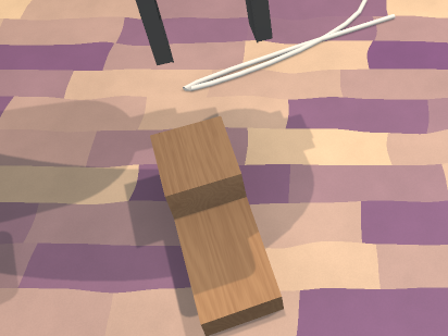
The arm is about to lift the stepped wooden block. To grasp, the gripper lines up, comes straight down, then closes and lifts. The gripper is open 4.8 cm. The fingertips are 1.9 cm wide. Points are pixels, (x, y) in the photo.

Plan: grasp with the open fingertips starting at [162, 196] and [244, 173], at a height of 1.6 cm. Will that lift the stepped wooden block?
Yes
